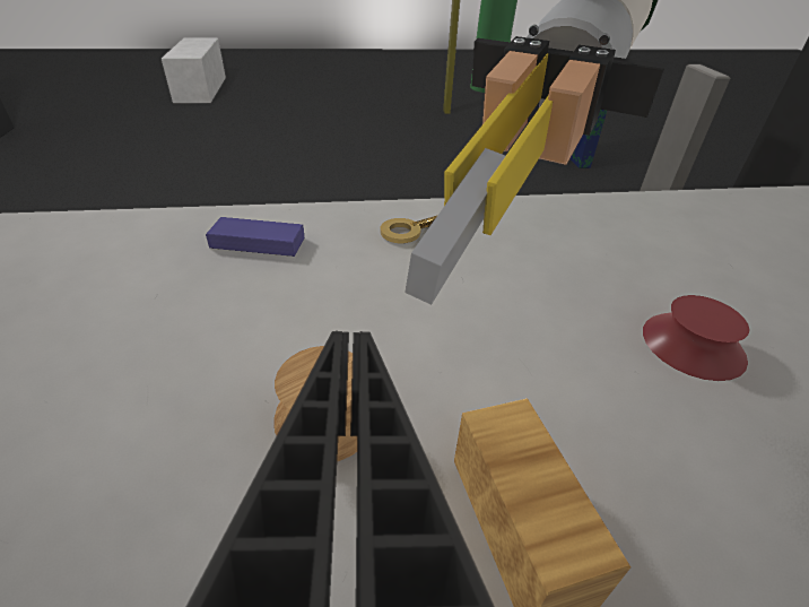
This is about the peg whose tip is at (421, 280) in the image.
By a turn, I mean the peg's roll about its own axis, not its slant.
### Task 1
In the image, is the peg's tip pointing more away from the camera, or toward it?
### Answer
Toward
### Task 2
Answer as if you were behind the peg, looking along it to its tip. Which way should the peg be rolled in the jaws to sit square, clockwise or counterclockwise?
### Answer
Clockwise
